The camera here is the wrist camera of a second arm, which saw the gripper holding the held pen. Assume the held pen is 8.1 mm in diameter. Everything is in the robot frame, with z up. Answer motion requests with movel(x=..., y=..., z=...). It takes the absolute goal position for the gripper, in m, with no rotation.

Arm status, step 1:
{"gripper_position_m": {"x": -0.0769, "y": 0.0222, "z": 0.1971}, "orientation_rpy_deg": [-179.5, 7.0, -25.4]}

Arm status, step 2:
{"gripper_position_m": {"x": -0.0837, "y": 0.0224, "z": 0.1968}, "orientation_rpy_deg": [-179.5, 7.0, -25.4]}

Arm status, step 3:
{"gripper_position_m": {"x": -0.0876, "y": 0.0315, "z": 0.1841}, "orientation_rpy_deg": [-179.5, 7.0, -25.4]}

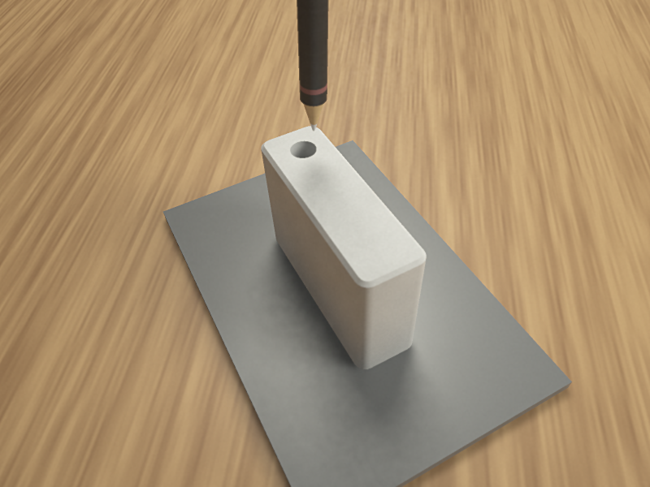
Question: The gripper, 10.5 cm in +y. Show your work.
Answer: Now at {"x": -0.0876, "y": 0.0315, "z": 0.1841}
Move by {"x": 0.0000, "y": 0.1050, "z": 0.0000}
x: -0.0876 + 0.0000 = -0.0876
y: 0.0315 + 0.1050 = 0.1365
z: 0.1841 + 0.0000 = 0.1841
=> movel(x=-0.0876, y=0.1365, z=0.1841)
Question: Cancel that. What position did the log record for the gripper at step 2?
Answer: {"x": -0.0837, "y": 0.0224, "z": 0.1968}
